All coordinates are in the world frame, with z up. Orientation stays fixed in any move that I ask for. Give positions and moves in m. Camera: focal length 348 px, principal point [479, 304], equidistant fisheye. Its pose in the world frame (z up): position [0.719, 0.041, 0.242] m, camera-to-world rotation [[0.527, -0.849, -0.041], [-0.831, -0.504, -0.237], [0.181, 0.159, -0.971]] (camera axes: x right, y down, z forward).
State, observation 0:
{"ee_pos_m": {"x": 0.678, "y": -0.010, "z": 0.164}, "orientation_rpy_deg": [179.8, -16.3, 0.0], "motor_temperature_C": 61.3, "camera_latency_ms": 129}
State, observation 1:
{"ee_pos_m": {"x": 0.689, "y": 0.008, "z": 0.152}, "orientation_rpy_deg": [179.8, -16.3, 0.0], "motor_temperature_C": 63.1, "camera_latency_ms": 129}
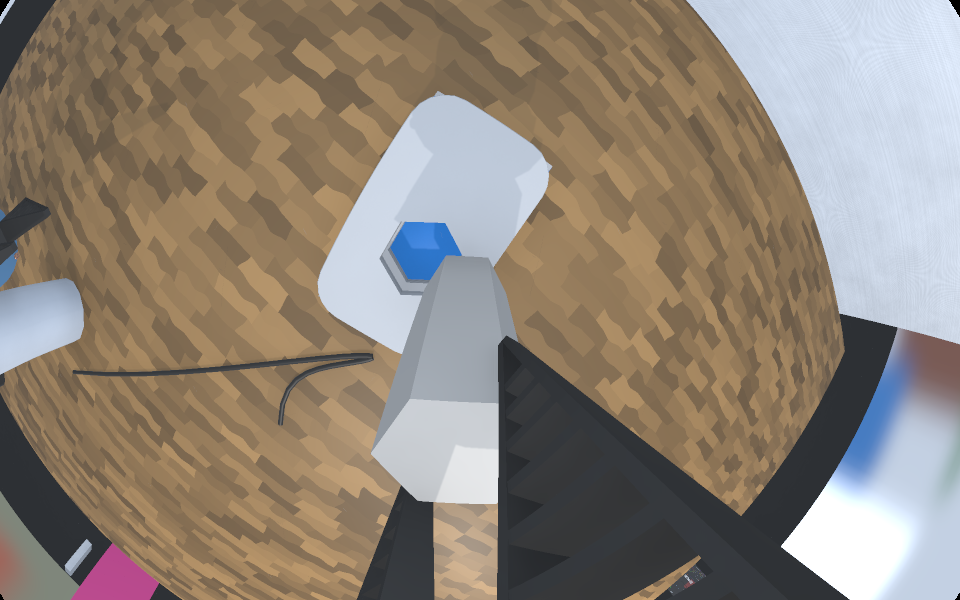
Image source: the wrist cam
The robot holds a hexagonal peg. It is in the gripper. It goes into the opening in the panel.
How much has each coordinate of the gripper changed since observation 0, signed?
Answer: {"x": 0.011, "y": 0.018, "z": -0.012}

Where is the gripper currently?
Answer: {"x": 0.689, "y": 0.008, "z": 0.152}

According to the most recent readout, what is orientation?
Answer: [179.8, -16.3, 0.0]

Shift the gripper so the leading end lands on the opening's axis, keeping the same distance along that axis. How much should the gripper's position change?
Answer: {"x": 0.001, "y": 0.027, "z": 0.000}
